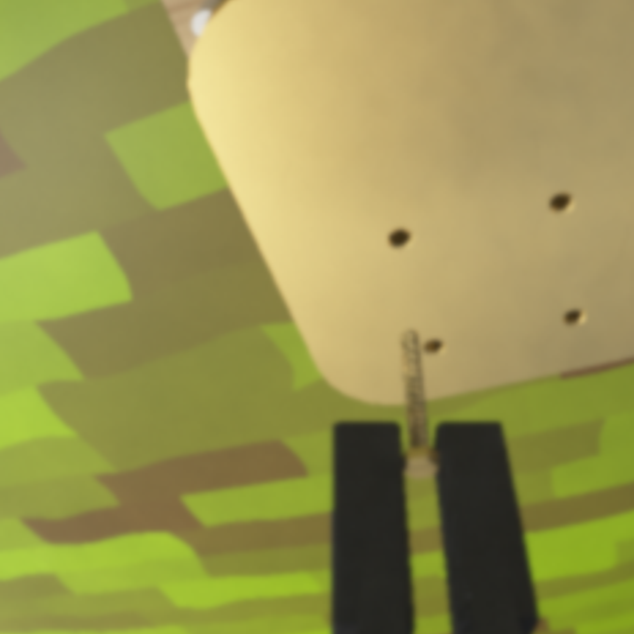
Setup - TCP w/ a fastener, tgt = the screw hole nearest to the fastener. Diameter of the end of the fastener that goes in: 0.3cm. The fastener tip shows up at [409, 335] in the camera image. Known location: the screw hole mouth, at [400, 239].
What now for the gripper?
It's lined up and straight, so slide it straight in.
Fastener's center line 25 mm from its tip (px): [420, 465]
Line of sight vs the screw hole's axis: 37°
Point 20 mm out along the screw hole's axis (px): [408, 313]
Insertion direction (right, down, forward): [0.00, -0.72, 0.69]
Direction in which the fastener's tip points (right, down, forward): [0.00, -0.72, 0.70]
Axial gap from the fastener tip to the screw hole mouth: 24.7 mm
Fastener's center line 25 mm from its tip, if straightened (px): [421, 465]
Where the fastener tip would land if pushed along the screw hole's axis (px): [399, 240]
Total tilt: 0°
